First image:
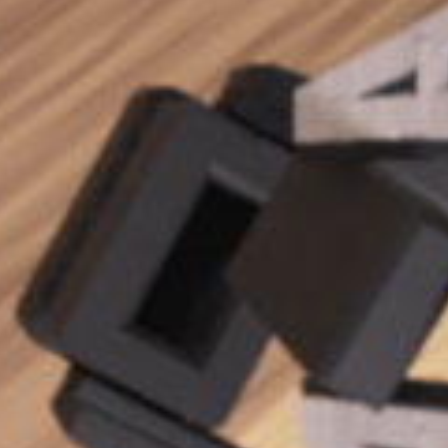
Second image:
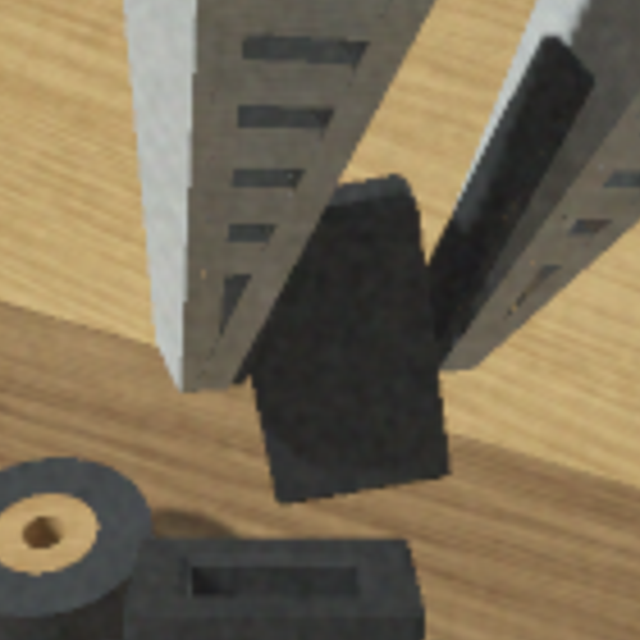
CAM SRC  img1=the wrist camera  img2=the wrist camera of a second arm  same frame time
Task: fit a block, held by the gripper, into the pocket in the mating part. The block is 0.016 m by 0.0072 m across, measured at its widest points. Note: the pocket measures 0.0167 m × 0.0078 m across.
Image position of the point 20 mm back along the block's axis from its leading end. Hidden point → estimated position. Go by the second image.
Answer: [328, 276]
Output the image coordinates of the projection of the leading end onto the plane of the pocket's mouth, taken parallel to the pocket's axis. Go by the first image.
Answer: [265, 206]
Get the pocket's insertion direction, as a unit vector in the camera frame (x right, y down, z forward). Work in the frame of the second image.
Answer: [0.00, 0.93, 0.37]
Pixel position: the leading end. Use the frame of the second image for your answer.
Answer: [361, 477]
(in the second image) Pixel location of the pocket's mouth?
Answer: [274, 574]
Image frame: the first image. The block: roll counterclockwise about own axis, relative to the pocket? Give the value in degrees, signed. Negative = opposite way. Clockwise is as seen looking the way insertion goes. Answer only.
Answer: +1.5
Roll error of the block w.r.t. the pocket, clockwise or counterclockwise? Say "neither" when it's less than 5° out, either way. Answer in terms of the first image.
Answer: neither
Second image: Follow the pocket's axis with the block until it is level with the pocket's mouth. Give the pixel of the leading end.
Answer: [358, 584]
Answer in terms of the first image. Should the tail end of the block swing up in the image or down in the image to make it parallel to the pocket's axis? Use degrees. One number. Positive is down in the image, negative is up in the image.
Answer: -13.0
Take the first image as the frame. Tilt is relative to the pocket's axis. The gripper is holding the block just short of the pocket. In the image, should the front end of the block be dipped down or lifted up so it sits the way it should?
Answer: down
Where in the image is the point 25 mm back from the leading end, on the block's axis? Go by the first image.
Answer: [394, 308]
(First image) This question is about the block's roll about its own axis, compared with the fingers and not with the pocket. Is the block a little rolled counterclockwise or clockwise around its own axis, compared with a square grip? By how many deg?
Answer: Clockwise, 26.9°
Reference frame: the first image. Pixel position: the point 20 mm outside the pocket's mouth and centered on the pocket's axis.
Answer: [257, 291]
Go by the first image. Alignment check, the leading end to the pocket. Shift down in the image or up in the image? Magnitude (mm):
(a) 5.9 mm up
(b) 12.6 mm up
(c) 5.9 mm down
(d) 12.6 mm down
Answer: c
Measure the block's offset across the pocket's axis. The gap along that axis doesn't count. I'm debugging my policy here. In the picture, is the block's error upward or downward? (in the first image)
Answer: Upward
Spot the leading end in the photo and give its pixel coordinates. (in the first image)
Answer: [295, 214]
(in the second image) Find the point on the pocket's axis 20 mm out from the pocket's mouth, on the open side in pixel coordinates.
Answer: [274, 376]
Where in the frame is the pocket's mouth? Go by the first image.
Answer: [206, 267]
